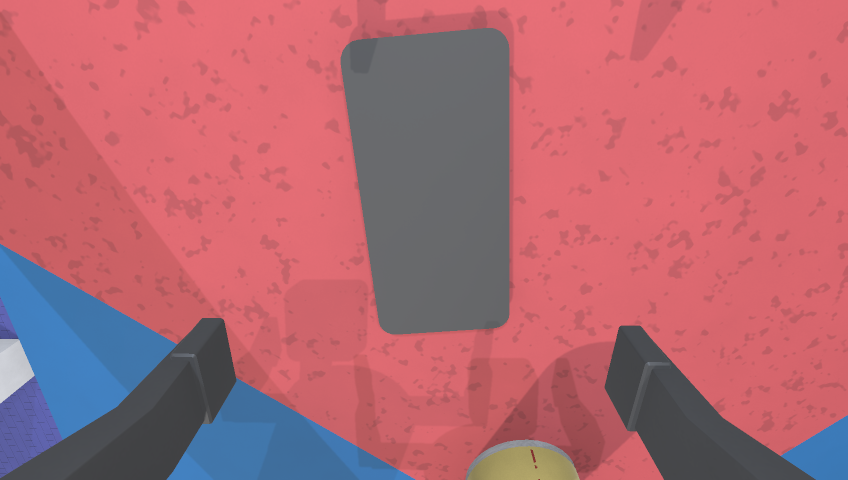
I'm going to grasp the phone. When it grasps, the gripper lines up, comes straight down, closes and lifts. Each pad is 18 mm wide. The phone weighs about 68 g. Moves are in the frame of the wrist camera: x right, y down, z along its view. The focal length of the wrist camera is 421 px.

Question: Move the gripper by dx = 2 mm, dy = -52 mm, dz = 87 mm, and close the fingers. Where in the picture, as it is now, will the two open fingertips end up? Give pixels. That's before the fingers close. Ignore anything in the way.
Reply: (321, 192) and (533, 196)

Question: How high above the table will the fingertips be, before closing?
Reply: 4 mm

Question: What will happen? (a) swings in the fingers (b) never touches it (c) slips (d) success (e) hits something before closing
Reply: d

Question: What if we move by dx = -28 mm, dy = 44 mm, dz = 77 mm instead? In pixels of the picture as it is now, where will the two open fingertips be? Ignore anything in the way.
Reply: (247, 402) and (472, 406)
